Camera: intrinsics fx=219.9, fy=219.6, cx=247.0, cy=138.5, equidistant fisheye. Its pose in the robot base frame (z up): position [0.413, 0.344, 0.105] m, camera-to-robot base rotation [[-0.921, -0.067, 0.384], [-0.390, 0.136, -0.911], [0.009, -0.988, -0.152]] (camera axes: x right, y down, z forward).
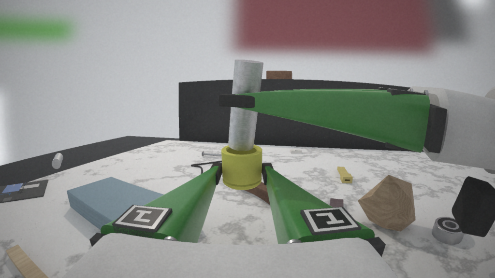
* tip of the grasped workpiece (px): (240, 145)
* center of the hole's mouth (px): (241, 149)
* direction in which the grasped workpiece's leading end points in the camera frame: [-0.10, 0.90, 0.42]
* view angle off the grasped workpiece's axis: 63°
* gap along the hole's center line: 0.3 cm
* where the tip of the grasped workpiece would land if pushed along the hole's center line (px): (240, 148)
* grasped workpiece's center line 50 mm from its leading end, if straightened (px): (240, 79)
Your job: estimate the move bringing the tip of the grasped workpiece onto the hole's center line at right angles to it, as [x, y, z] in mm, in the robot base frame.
[-1.1, 0.8, -0.1]
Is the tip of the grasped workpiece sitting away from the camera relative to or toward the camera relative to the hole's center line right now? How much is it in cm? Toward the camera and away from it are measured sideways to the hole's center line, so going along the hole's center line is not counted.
Can't tell exactly from this view: probably between 0.7 cm toward and 0.4 cm away. A closer look or another angle would help.
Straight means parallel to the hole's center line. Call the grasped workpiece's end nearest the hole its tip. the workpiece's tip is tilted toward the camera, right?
no
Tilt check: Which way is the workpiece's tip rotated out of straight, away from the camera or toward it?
The tip is rotated 10° away from the camera.
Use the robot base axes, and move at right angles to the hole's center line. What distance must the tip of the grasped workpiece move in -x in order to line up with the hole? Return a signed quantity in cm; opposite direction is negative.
0.1
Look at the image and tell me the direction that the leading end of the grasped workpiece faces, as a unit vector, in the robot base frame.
[0.19, -0.22, -0.96]
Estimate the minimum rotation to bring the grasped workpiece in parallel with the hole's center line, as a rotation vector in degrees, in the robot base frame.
[7, 9, -1]
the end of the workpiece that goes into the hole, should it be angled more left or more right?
right
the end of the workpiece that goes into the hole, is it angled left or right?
left
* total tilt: 11°
